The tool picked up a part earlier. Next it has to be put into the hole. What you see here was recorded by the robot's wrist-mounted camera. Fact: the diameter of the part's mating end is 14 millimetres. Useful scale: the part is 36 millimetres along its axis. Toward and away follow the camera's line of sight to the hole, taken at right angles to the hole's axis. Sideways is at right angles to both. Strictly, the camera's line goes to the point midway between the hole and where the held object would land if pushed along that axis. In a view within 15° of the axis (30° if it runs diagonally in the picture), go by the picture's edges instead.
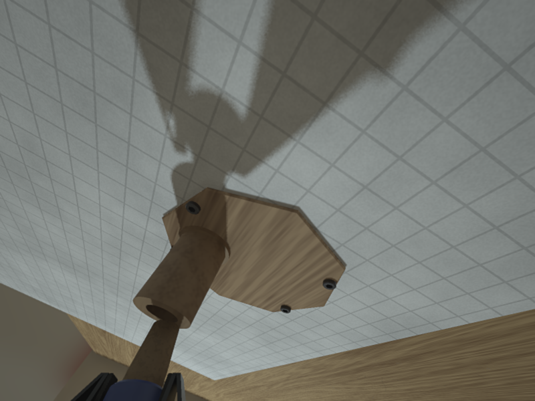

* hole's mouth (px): [161, 313]
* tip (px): [166, 327]
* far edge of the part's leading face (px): [162, 333]
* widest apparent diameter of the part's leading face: 27 px
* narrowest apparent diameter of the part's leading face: 14 px
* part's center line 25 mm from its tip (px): [136, 397]
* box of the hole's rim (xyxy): [145, 304, 177, 322]
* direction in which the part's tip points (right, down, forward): [0.00, -0.51, 0.86]
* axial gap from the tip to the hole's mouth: 1.9 mm
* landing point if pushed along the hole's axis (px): [168, 323]
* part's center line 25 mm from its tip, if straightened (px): [124, 398]

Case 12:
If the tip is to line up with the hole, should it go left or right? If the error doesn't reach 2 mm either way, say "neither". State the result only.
left

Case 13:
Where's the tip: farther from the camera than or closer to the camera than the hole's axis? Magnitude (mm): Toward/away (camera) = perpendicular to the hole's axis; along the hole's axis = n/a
farther, 8.0 mm

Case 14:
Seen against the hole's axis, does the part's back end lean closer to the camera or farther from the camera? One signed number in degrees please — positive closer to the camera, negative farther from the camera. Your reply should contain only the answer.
15

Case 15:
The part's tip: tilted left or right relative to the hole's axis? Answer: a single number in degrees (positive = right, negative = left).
-8

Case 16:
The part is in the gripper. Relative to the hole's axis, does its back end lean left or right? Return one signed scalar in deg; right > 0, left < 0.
8
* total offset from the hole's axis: 9.2 mm
